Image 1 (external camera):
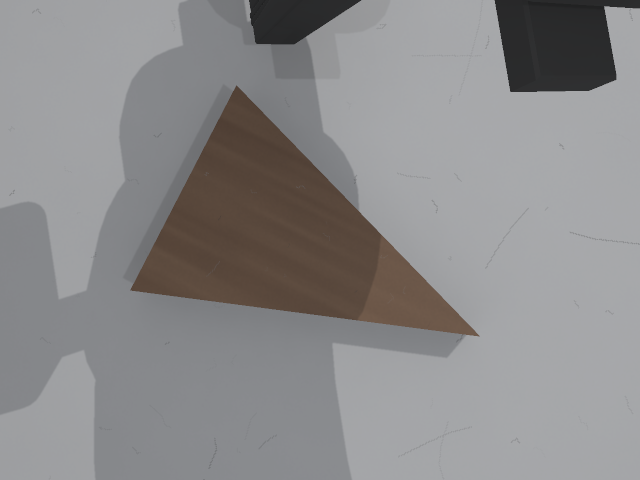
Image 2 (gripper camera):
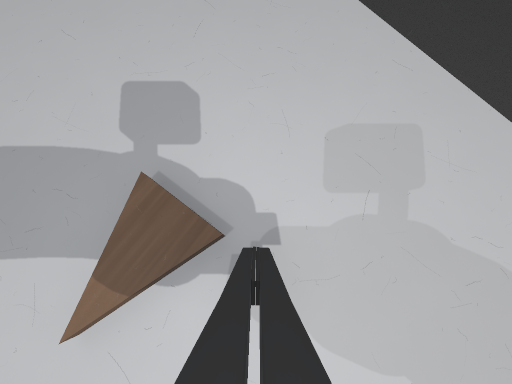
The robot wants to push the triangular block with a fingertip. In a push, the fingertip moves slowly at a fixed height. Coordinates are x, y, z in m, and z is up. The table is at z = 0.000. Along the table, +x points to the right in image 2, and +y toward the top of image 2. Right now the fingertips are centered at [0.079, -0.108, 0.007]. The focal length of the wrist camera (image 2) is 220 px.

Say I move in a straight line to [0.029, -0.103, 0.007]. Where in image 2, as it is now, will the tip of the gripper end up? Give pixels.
[171, 247]

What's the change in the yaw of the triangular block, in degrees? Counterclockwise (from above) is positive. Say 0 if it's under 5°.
19
